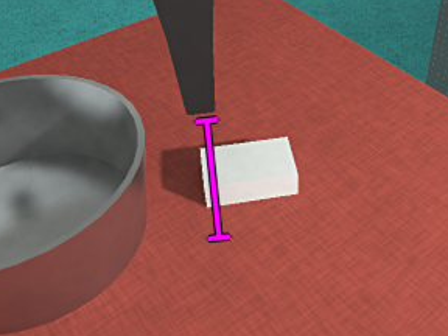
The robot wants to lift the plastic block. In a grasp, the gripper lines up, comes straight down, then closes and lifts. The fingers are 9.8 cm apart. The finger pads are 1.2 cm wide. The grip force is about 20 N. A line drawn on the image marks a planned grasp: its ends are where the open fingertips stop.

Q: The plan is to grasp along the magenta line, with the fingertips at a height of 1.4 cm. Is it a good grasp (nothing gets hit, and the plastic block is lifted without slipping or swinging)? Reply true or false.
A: true
